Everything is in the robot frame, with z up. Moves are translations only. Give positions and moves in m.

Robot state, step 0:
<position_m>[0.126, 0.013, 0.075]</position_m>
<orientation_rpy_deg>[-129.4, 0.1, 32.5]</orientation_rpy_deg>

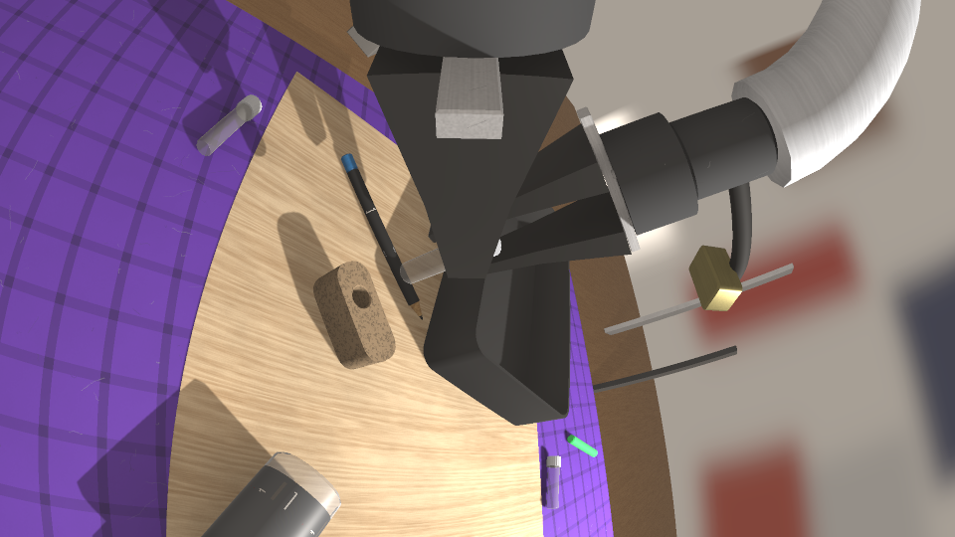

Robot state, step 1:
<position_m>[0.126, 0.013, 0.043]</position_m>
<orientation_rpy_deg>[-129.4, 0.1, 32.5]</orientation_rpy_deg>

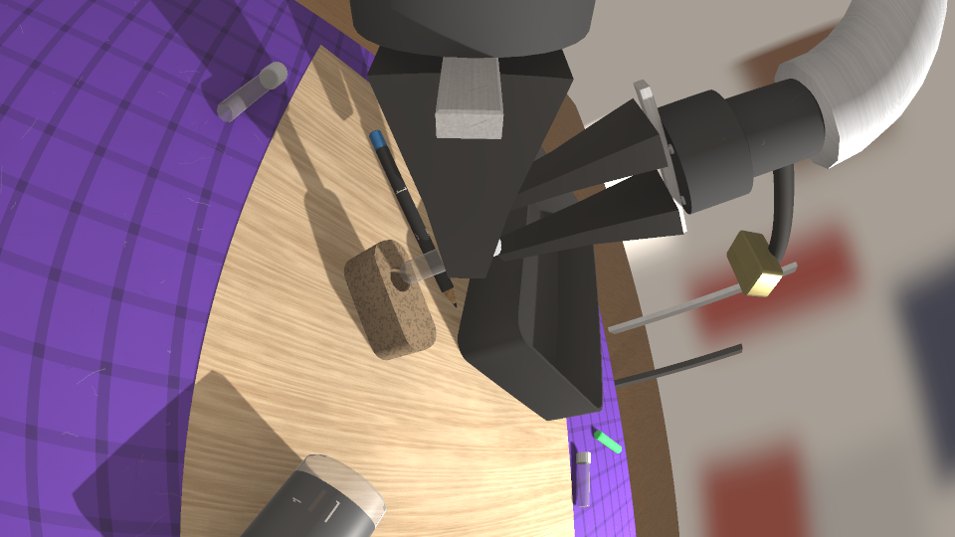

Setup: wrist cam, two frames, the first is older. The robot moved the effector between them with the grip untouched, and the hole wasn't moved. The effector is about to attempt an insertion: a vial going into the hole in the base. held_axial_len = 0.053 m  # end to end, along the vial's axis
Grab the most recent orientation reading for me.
[-129.4, 0.1, 32.5]
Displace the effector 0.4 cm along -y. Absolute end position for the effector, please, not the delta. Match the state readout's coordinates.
[0.126, 0.009, 0.043]
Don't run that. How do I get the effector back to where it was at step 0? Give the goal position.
[0.126, 0.013, 0.075]
